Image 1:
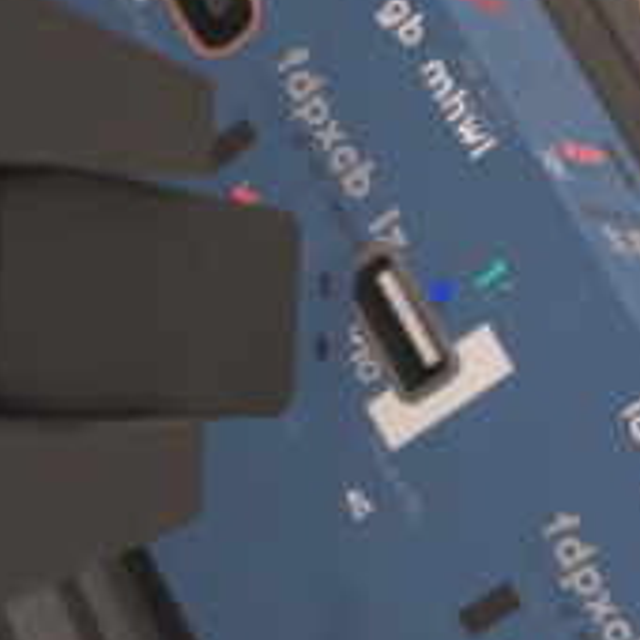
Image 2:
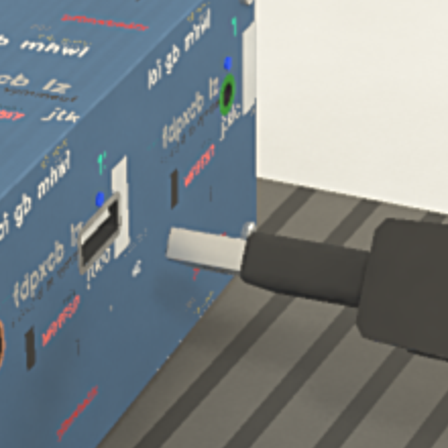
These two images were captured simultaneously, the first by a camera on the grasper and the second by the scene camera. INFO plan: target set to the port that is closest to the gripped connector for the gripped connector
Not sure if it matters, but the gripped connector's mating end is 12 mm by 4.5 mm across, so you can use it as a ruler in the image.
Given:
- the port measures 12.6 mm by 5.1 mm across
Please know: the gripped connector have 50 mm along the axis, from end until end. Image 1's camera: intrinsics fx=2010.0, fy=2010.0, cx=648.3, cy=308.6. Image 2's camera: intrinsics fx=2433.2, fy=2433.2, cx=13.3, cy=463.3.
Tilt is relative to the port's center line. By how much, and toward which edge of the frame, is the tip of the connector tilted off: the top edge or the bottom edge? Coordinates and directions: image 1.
2° toward the bottom edge
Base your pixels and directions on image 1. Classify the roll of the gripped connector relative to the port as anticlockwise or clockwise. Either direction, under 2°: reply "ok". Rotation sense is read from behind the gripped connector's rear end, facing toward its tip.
clockwise
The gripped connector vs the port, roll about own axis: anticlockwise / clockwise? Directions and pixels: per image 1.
clockwise
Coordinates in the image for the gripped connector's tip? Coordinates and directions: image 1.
[330, 319]
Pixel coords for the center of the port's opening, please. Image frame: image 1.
[397, 322]
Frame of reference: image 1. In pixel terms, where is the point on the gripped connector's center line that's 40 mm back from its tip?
[51, 293]
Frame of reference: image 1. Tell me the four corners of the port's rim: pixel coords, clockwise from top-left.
[343, 279], [385, 250], [452, 366], [409, 395]
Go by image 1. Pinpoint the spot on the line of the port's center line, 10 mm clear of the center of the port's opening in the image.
[347, 321]
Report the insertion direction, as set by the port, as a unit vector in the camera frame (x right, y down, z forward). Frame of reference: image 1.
[0.31, 0.01, 0.95]
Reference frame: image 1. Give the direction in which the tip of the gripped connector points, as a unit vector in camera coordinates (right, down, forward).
[0.32, 0.05, 0.95]
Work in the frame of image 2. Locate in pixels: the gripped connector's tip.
[183, 247]
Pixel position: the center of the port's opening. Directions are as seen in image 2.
[99, 232]
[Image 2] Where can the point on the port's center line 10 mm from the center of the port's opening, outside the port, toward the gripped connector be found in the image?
[164, 243]
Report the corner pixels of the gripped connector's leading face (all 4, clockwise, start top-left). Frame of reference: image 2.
[170, 226], [201, 237], [195, 268], [163, 258]
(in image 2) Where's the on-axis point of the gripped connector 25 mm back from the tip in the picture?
[350, 278]
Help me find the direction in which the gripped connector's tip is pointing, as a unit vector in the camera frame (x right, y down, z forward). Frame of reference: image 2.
[-0.88, -0.20, 0.43]
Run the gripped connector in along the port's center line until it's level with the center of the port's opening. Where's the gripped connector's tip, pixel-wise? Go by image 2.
[99, 233]
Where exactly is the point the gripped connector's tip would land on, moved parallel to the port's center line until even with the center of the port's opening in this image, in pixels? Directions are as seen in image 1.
[396, 320]
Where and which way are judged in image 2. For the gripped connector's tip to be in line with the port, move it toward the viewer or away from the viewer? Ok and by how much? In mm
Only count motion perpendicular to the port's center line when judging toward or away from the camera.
away, 0.2 mm
